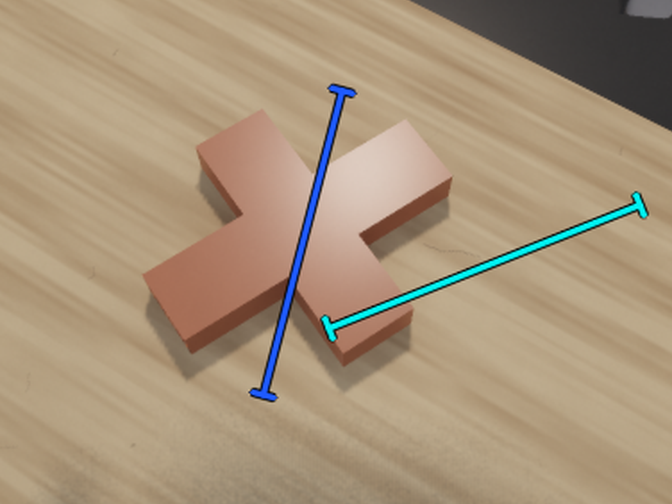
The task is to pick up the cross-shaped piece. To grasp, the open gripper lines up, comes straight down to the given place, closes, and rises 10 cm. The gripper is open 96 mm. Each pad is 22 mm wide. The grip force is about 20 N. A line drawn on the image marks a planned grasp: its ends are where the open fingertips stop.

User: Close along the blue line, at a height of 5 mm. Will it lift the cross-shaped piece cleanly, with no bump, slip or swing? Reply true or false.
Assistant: true
